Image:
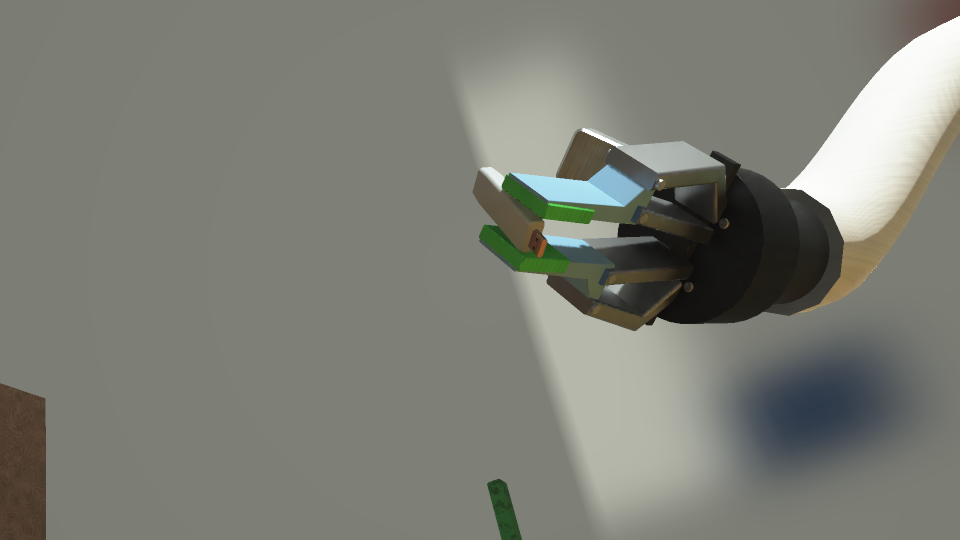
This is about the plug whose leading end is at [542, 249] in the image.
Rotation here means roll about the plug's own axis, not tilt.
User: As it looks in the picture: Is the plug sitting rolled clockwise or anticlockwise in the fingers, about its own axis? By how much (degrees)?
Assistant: anticlockwise, 15 degrees
